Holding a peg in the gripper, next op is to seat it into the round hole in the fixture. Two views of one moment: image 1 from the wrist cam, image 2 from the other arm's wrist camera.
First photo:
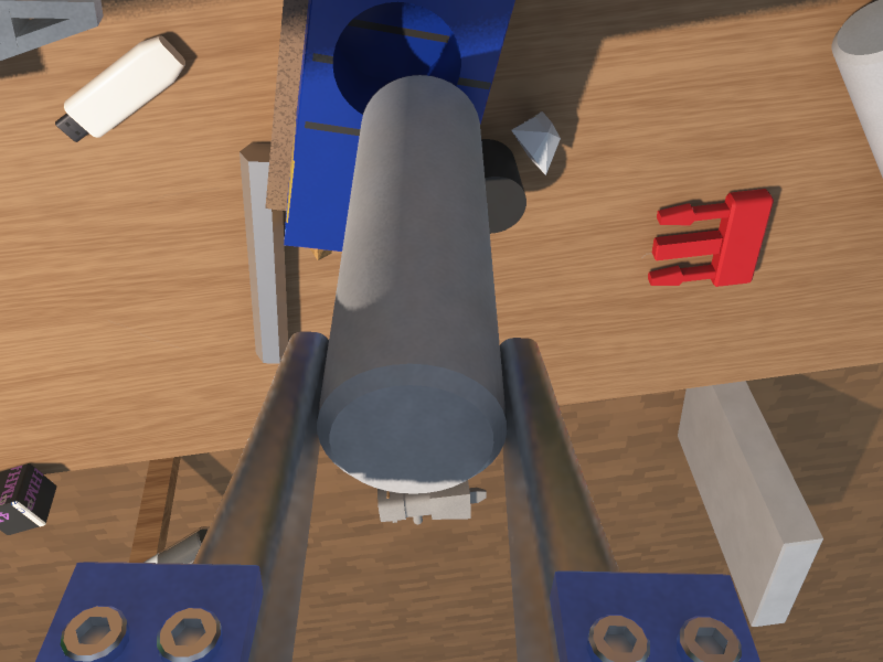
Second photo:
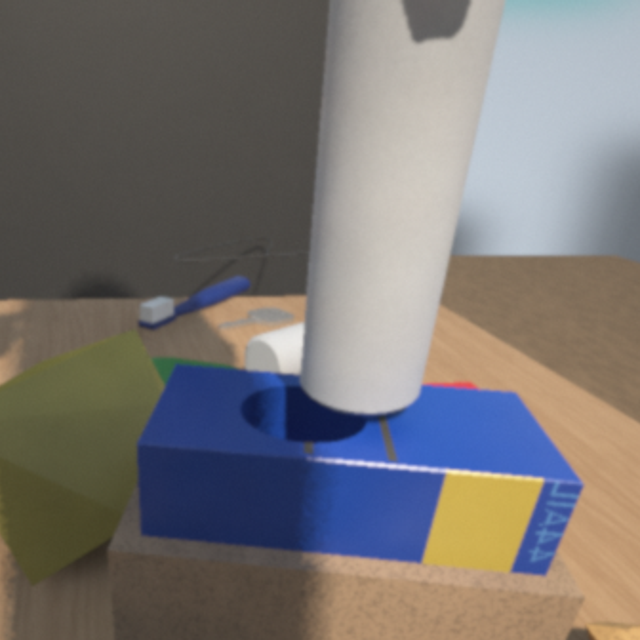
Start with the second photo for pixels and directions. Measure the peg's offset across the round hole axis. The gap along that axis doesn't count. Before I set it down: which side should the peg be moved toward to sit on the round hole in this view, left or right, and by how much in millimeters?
Left, 11 millimeters
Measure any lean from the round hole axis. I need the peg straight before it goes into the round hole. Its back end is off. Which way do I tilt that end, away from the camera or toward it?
Away from the camera.
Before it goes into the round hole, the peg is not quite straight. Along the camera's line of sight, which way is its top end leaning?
Toward the camera
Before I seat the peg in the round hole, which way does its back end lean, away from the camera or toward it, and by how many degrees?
Toward the camera, by 5.8 degrees.
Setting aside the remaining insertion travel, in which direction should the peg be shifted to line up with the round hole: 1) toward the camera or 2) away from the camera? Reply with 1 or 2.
1
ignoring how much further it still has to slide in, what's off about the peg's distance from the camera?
it's too far
